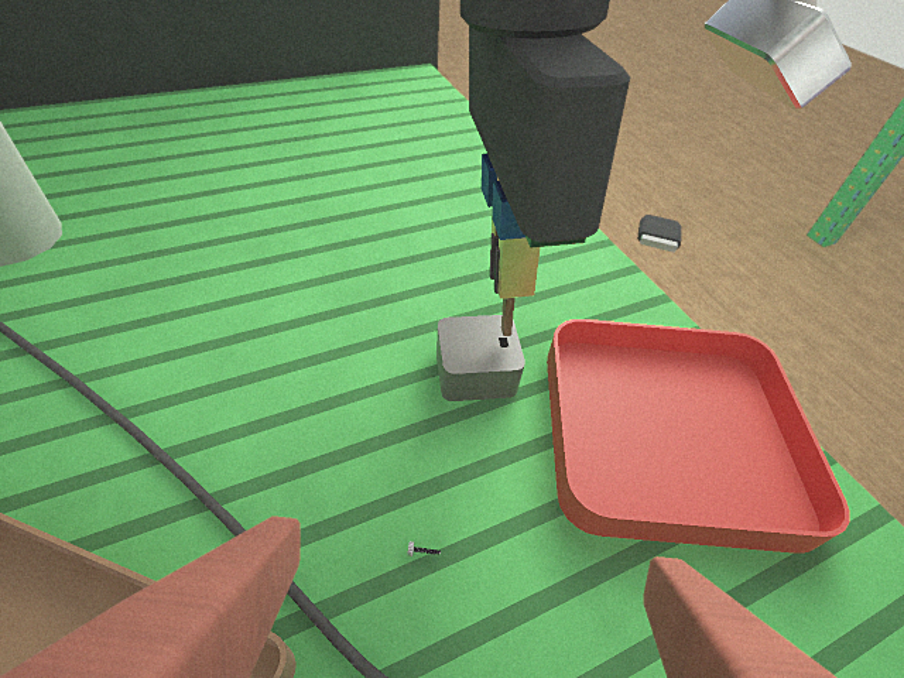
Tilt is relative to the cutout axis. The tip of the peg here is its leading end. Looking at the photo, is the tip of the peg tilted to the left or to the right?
To the right.
